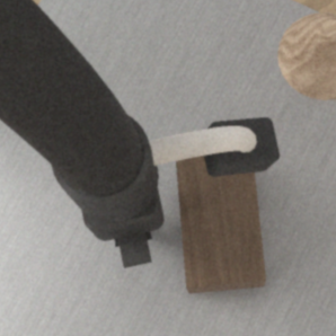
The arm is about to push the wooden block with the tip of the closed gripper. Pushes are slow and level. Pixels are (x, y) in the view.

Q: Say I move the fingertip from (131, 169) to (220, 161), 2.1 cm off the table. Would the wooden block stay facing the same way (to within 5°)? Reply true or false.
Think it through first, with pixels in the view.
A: In the view, it goes mostly right.
The center of mass is at (220, 223).
The push's line passes above the center of mass.
Pushing right, above the center of mass, turns it clockwise.
Answer: false
